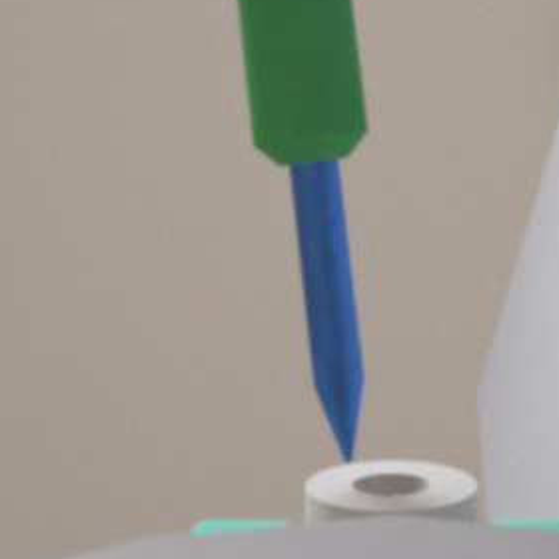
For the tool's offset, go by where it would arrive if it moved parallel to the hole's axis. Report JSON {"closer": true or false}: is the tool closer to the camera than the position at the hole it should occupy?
{"closer": true}
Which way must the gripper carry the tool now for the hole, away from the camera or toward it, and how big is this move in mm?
Away from the camera, 1.2 mm.
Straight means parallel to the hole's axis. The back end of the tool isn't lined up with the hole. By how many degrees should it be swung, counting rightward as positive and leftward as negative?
+7°
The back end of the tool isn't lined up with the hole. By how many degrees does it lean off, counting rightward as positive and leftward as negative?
-7°
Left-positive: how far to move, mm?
-3.5 mm
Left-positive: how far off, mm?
3.5 mm
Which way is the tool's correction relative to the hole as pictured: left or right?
Right
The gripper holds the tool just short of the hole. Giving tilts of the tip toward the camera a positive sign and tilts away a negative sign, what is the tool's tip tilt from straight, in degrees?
-3°
